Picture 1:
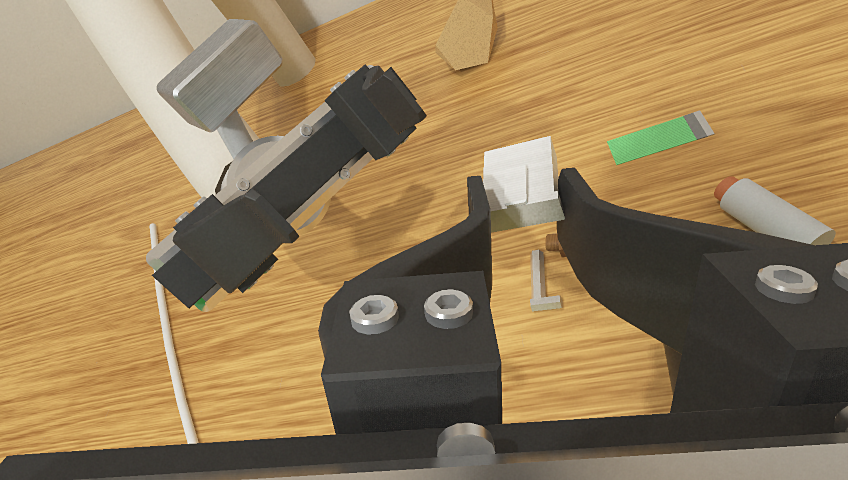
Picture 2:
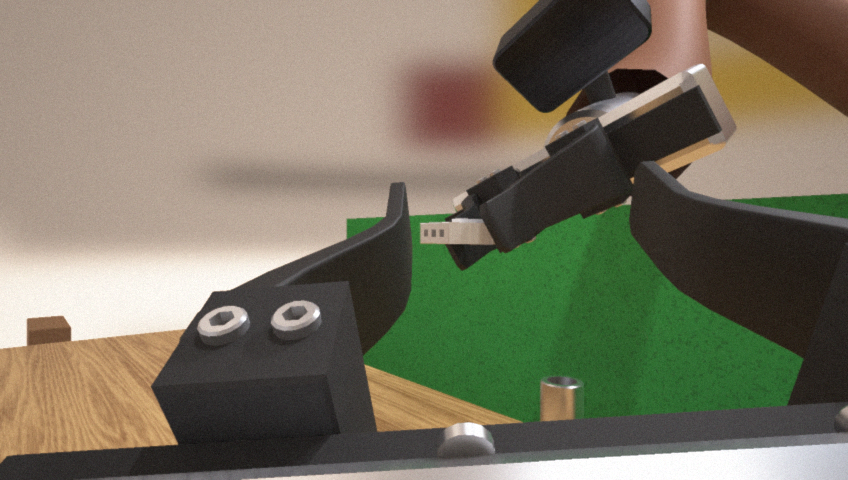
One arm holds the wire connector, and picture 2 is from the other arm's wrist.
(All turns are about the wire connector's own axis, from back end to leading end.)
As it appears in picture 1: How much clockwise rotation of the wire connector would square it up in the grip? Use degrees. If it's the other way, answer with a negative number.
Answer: 20
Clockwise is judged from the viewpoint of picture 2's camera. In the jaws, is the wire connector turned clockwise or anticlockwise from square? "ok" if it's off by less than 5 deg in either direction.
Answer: clockwise
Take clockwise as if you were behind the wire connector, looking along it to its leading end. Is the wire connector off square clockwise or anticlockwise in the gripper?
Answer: anticlockwise
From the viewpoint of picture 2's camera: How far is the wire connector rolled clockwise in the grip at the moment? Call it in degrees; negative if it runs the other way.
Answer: 20
